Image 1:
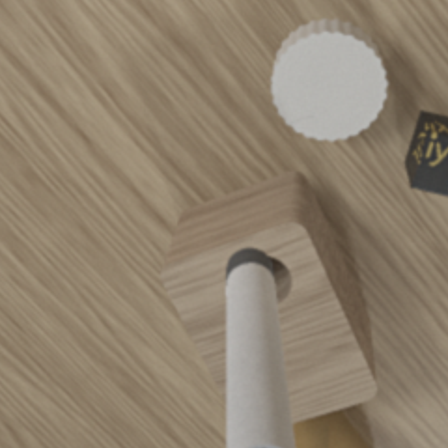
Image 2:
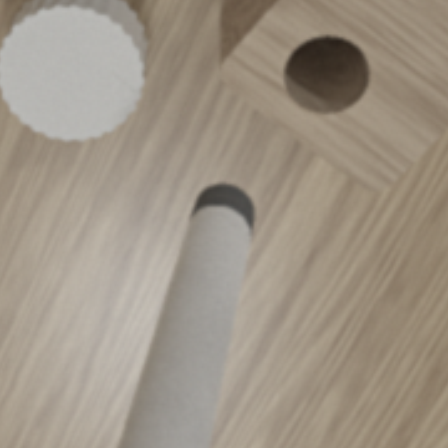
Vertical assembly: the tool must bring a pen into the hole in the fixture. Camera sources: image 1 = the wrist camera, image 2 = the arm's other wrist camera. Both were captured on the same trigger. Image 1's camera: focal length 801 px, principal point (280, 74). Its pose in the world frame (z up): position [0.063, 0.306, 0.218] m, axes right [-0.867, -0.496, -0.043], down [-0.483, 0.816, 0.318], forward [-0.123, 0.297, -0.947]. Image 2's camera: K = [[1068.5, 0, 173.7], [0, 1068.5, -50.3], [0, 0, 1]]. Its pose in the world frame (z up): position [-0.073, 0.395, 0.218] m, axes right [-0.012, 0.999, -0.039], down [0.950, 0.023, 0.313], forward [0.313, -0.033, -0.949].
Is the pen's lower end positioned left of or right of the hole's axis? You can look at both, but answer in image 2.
Left
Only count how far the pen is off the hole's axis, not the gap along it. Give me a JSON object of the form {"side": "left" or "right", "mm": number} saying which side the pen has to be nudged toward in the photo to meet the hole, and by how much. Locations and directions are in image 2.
{"side": "right", "mm": 20.7}
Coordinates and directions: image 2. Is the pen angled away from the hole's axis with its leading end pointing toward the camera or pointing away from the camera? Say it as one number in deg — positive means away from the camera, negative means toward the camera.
4
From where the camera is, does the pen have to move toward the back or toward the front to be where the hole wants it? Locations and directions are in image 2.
front
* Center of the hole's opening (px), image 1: (261, 281)
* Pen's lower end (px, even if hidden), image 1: (249, 266)
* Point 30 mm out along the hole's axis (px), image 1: (253, 353)
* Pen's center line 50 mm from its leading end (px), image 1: (258, 406)
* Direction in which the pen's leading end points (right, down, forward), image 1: [-0.07, -0.23, 0.97]
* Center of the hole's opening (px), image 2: (326, 75)
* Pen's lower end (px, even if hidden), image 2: (225, 208)
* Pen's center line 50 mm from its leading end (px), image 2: (174, 404)
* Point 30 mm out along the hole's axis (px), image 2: (344, 152)
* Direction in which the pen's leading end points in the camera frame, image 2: [0.17, -0.26, 0.95]
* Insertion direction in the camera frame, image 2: [0.04, -0.31, 0.95]
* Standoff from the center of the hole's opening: 28.9 mm
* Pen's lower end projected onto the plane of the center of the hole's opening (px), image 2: (224, 128)
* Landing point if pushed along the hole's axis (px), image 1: (258, 206)
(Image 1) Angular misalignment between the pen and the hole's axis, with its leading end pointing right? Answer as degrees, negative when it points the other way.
-6
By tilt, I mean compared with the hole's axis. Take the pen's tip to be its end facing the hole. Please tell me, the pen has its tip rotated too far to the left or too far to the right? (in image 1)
Too far to the left.
